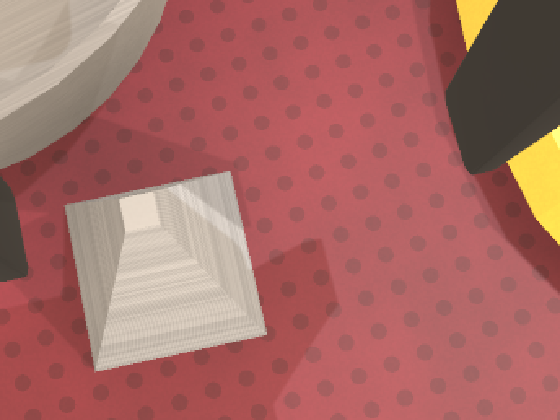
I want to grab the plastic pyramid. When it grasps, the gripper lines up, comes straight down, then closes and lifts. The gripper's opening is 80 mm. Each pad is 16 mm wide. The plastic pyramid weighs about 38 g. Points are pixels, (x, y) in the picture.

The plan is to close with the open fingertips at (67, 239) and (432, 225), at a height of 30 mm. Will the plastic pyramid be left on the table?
No
